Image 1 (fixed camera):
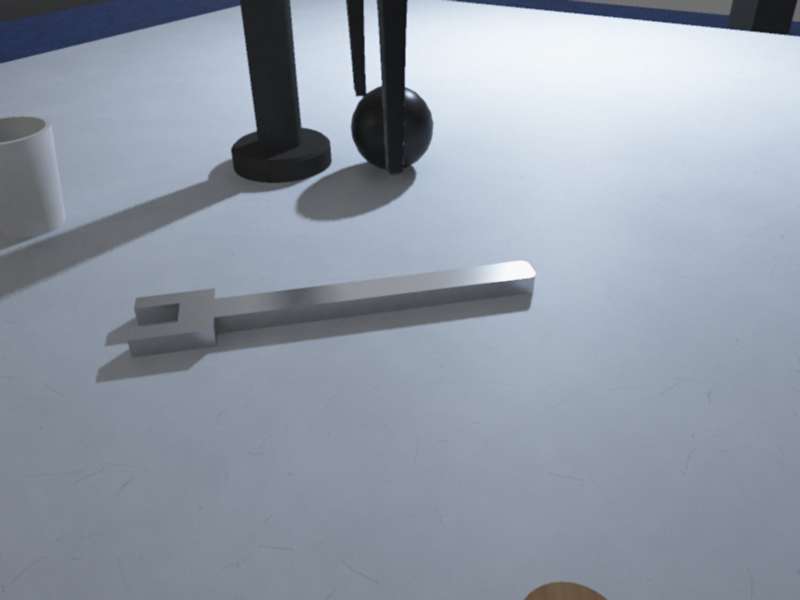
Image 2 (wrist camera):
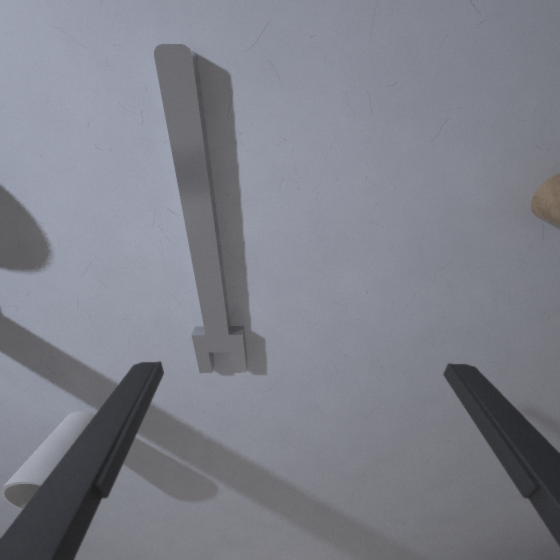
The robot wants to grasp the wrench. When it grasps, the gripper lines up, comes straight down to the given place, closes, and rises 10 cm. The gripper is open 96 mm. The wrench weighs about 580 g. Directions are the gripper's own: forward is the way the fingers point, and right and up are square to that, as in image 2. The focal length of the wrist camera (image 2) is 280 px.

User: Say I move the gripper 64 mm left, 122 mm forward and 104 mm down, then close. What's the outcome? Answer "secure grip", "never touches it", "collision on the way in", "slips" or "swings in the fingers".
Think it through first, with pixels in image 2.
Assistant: Open fingertips: [162, 346] and [269, 346]
Their height above the table: 16 mm
Way in: clear.
Between the pads: nothing. They close 4 mm short of it.
Answer: never touches it

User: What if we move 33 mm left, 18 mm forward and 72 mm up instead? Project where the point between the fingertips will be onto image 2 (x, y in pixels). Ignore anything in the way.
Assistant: [194, 123]

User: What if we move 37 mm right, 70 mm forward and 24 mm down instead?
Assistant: [354, 308]

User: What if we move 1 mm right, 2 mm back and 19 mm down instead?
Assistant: [305, 407]

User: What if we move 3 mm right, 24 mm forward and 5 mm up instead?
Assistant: [307, 313]

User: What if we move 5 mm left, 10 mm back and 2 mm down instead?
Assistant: [291, 398]

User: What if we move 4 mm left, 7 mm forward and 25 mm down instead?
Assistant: [289, 398]

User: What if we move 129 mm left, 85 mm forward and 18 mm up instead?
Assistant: [67, 229]

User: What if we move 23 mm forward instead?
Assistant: [300, 325]
